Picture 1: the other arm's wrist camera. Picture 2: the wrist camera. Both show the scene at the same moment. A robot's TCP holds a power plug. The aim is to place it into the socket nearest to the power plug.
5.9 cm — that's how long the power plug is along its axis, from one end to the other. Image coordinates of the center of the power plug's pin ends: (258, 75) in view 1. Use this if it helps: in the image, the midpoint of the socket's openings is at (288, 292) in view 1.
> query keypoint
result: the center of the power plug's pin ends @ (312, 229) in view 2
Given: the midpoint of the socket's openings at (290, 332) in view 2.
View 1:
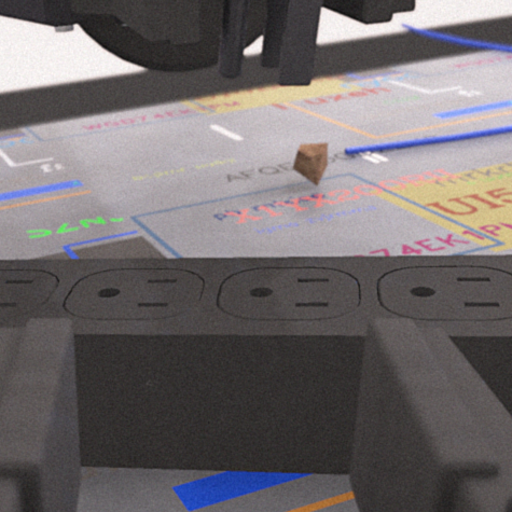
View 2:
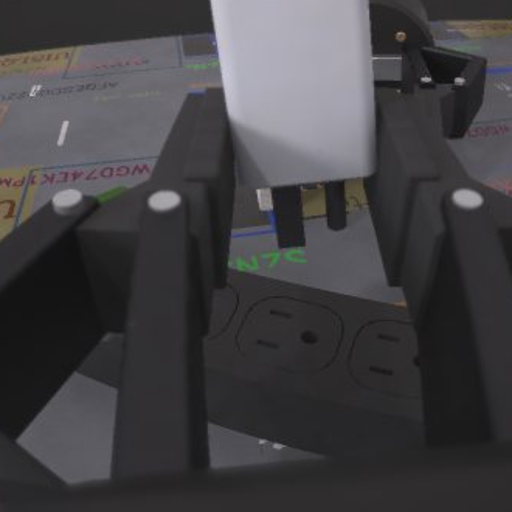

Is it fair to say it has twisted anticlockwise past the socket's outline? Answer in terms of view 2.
Yes

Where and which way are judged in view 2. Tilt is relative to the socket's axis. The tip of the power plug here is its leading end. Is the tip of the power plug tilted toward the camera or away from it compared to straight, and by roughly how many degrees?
Toward the camera, 5°

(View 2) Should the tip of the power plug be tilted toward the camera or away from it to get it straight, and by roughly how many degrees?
Away from the camera, 5°

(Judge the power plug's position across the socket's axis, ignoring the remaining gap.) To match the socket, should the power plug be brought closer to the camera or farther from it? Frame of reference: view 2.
Farther

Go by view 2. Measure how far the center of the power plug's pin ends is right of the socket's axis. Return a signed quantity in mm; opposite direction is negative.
4.6
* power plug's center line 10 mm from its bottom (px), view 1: (264, 21)
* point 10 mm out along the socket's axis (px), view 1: (288, 248)
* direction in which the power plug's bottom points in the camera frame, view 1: [-0.05, 0.82, 0.58]
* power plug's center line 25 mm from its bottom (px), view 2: (303, 133)
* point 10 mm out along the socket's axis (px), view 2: (291, 310)
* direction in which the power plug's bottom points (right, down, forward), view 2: [0.12, 0.91, 0.40]
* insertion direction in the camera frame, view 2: [0.00, 0.87, 0.49]
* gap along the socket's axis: 44.2 mm
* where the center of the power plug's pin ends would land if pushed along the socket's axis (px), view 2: (305, 345)
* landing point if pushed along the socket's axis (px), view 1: (263, 286)
